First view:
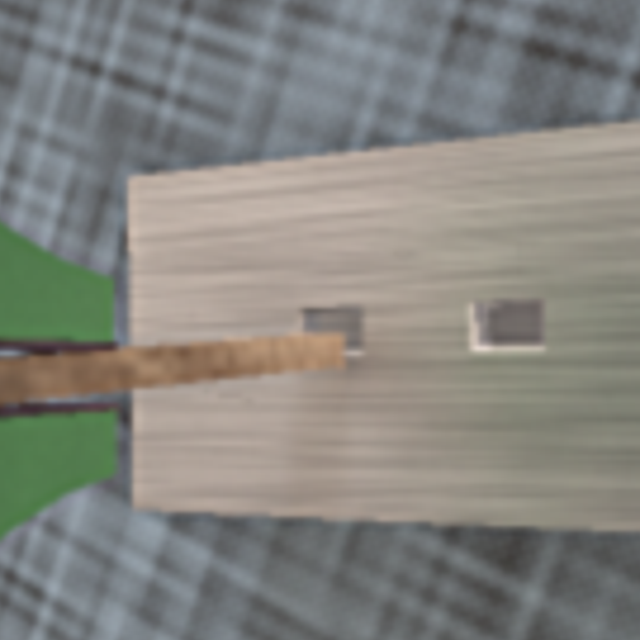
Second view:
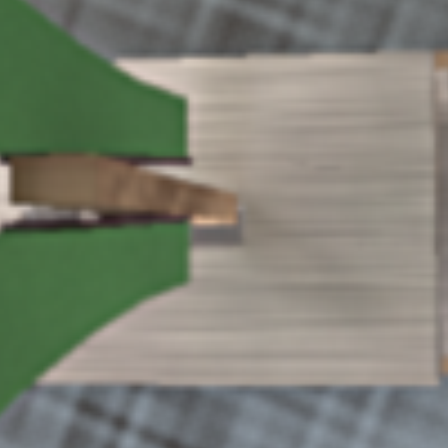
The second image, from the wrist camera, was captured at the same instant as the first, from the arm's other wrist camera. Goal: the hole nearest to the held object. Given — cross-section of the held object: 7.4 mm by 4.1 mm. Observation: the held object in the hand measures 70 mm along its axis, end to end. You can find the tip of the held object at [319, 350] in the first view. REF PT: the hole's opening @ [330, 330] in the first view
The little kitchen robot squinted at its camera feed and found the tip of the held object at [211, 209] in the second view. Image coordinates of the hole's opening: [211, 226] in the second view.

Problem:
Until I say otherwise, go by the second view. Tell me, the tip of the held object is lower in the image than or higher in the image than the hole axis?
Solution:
Higher
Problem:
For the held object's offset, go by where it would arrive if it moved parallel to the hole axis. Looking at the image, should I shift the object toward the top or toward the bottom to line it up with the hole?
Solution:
Shift it toward the bottom of the image.
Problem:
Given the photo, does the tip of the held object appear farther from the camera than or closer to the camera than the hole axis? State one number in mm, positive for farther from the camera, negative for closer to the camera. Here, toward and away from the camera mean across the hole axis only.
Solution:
-1
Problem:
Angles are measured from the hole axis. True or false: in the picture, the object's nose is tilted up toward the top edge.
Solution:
False
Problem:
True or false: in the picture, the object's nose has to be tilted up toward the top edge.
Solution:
True
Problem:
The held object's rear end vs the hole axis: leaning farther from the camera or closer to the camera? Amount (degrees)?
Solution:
5 deg closer
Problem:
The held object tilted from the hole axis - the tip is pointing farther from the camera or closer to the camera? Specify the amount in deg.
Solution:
5 deg farther
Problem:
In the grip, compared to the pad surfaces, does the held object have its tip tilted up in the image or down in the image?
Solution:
Down
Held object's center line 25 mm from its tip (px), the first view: [190, 362]
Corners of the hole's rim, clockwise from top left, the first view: [300, 311], [359, 308], [360, 350], [301, 351]
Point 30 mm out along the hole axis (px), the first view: [192, 325]
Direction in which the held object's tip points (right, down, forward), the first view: [0.57, -0.06, 0.82]
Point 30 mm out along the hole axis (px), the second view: [142, 235]
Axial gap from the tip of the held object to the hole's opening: 2 mm
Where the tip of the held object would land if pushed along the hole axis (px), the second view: [214, 209]
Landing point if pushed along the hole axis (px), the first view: [327, 350]
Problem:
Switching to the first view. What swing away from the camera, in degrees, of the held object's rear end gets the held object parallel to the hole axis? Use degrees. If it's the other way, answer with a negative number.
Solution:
-4
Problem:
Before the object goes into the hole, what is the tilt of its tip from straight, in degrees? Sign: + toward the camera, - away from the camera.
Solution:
+4°
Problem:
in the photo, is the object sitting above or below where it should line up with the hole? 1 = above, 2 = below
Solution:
2
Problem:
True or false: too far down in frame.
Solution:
True
